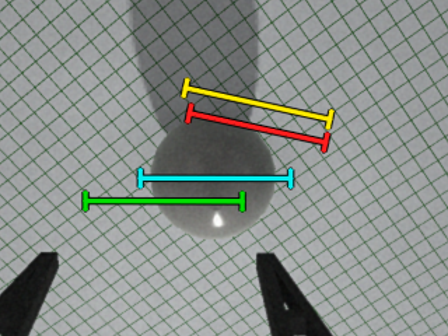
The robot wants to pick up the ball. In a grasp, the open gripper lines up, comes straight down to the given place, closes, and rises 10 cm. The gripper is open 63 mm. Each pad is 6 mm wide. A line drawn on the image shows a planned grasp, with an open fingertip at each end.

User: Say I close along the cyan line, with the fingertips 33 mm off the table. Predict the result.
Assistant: It's held firmly, and lifts cleanly.
